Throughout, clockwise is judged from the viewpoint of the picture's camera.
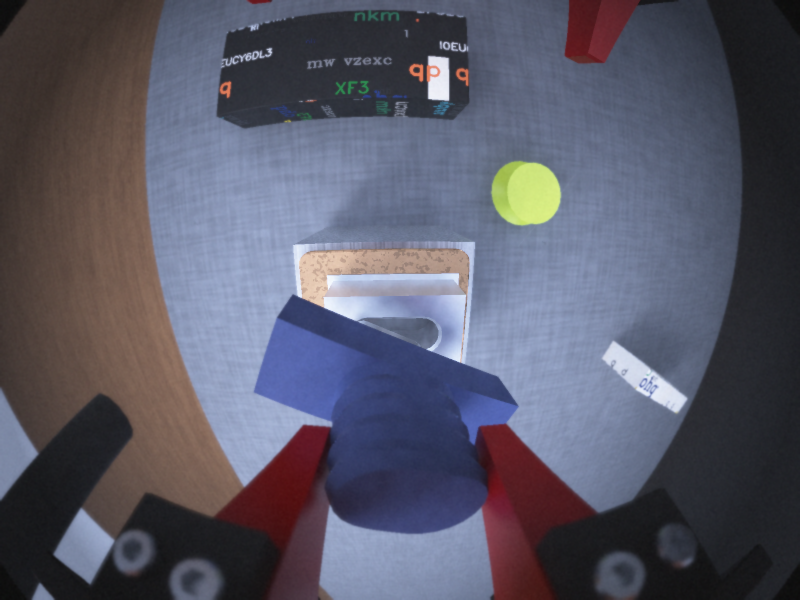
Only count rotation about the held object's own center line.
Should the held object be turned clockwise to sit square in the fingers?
no
